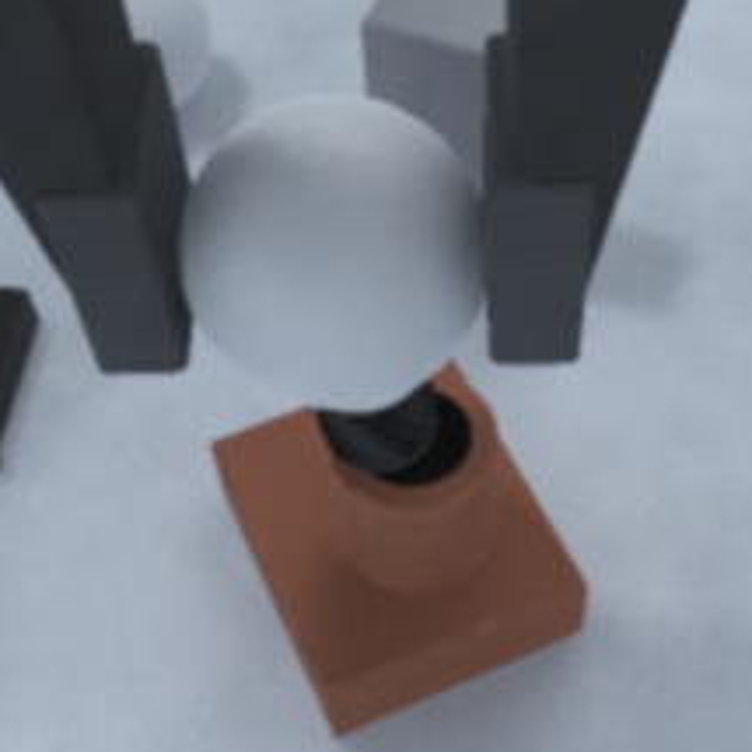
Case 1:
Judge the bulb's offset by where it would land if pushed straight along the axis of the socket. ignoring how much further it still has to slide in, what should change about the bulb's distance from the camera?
make it farther

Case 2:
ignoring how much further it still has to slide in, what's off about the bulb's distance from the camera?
it's too close

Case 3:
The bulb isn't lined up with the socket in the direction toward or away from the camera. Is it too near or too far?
Too near

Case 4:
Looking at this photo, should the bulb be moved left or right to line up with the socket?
It should be moved right.

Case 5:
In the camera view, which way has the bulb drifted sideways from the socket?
To the left

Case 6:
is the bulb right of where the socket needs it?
no

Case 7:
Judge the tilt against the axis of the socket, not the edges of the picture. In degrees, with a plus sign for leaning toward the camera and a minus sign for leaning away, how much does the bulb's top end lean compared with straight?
+3.3°

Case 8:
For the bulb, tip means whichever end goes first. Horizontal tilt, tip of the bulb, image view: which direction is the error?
Right

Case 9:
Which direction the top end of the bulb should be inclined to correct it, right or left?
It should be inclined to the right.

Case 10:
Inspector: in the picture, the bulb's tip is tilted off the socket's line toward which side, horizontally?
Right
